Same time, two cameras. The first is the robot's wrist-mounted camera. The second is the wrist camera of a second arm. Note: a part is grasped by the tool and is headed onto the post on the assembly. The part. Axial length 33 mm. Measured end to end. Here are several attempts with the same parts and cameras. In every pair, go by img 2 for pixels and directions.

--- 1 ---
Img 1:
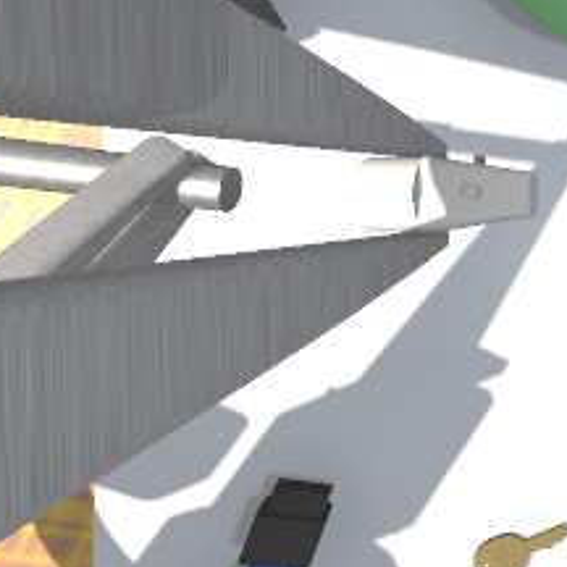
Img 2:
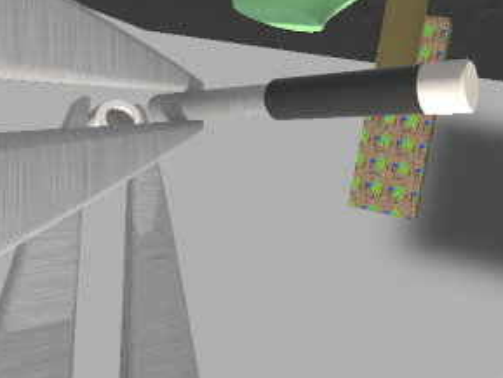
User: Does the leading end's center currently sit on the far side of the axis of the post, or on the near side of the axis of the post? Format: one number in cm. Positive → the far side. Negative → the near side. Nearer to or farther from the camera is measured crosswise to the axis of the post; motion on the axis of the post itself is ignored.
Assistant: +0.19
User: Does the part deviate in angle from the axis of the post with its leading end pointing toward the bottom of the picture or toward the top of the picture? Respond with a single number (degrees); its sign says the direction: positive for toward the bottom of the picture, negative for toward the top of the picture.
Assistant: -15
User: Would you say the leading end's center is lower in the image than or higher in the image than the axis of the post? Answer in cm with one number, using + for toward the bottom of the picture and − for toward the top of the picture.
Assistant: +0.29
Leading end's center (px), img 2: (120, 118)

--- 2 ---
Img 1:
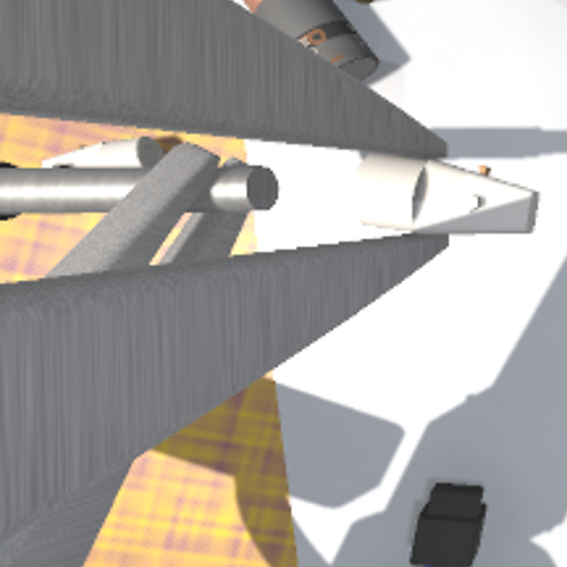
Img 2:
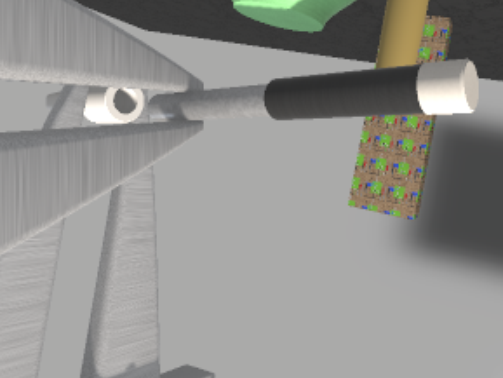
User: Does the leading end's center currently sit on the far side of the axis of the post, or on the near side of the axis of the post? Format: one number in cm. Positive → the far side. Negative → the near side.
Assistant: +0.08
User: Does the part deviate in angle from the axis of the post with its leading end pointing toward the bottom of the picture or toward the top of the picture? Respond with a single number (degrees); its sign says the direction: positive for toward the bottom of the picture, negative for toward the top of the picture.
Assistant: +3
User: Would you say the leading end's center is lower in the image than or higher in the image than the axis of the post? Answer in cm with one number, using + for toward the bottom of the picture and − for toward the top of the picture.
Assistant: -0.34
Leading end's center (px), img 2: (125, 100)

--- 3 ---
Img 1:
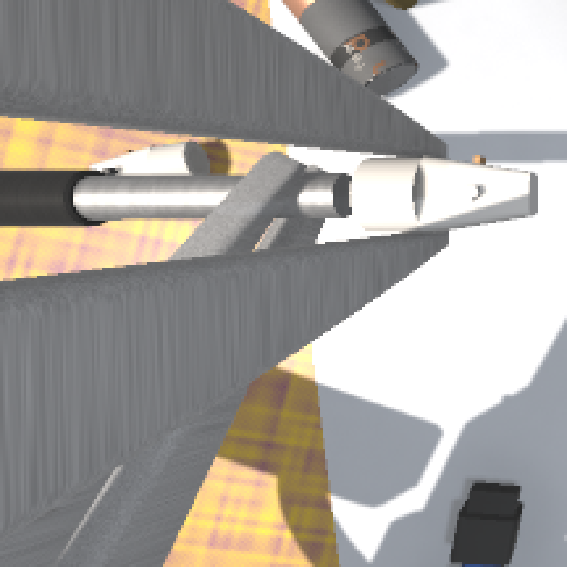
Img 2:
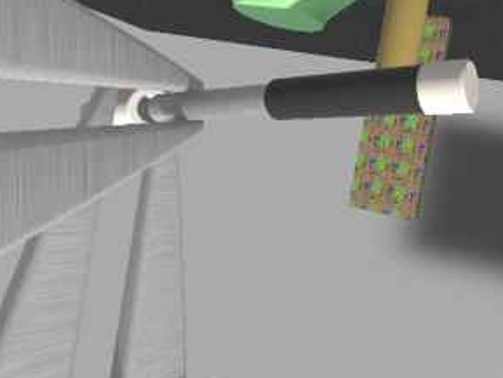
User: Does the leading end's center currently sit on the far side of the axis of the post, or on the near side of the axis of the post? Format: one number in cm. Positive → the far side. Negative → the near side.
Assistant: 0.00
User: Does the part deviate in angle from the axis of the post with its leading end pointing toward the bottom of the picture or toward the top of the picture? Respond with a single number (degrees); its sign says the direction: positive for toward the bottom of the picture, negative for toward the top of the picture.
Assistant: 0
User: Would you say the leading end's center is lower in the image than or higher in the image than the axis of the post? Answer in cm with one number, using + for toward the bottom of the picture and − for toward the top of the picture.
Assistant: 0.00
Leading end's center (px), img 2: (150, 108)
